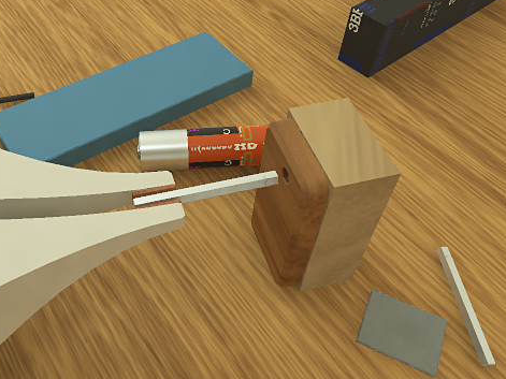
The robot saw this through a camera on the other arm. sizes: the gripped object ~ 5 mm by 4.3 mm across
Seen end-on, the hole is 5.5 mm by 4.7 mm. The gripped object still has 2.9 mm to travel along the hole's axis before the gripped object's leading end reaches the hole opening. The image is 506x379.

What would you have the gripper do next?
It's lined up and straight, so slide it straight in.
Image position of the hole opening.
[285, 175]
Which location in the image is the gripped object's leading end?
[276, 177]
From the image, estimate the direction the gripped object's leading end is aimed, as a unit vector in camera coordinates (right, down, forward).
[0.97, -0.18, 0.15]
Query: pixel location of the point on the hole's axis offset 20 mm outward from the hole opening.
[225, 187]
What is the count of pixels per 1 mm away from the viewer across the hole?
1.1
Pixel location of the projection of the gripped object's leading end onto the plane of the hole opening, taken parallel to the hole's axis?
[285, 175]
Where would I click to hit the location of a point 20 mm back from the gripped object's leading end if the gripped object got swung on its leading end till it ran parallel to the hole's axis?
[217, 189]
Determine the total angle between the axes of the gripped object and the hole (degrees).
0
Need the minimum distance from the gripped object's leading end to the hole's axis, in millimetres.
0
